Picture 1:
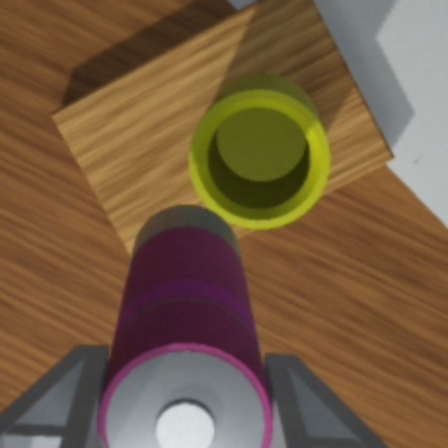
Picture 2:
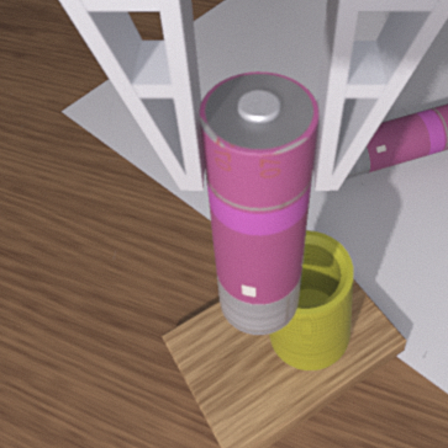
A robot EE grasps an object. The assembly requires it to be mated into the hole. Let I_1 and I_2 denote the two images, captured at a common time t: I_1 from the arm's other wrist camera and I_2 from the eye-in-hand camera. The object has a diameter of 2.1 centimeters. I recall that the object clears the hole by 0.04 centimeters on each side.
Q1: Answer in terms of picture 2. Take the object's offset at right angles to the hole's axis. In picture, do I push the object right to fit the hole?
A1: Yes

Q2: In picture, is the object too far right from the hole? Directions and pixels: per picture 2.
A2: No

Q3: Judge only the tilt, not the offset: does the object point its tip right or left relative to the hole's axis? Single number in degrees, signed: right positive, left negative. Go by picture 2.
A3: -6

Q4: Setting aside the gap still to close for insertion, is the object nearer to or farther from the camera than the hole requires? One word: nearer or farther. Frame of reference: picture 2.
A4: nearer
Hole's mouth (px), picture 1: (258, 160)
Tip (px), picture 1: (186, 256)
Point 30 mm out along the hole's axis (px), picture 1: (255, 189)
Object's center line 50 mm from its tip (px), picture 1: (185, 358)
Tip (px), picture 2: (259, 298)
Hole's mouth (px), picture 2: (305, 270)
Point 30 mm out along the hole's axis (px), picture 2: (301, 212)
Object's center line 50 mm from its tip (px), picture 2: (259, 181)
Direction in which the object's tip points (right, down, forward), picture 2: [0.00, 0.66, 0.75]
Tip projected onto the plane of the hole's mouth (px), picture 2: (264, 324)
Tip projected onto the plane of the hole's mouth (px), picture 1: (193, 235)

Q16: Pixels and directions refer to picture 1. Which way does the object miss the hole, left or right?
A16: left

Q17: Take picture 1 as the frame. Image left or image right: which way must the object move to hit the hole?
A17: Image right

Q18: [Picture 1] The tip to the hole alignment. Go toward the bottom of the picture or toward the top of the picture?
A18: Up

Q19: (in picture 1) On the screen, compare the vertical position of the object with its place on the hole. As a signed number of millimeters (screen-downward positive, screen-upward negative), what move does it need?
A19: -16.4 mm
